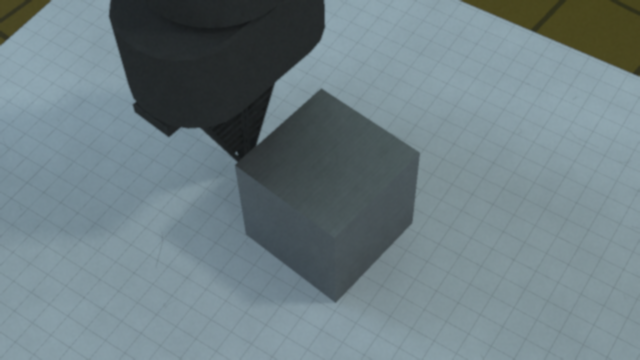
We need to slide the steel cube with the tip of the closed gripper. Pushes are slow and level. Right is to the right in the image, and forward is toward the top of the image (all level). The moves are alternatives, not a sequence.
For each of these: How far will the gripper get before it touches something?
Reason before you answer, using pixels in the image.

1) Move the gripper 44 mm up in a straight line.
Path of the gripper's tip: (244, 159) to (236, 99)
Height above the table: 6 mm to 50 mm
Nothing is in the way.
Answer: All the way

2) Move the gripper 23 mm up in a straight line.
Path of the gripper's tip: (244, 159) to (240, 129)
Height above the table: 6 mm to 30 mm
Nothing is in the way.
Answer: All the way

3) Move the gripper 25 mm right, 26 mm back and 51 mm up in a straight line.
Path of the gripper's tip: (244, 159) to (290, 135)
Height above the table: 6 mm to 58 mm
After 42 mm, a finger hits the steel cube at (280, 125).
Answer: About 42 mm

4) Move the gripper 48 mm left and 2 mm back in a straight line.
Path of the gripper's tip: (244, 159) to (145, 164)
Height above the table: 6 mm to 6 mm
Nothing is in the way.
Answer: All the way
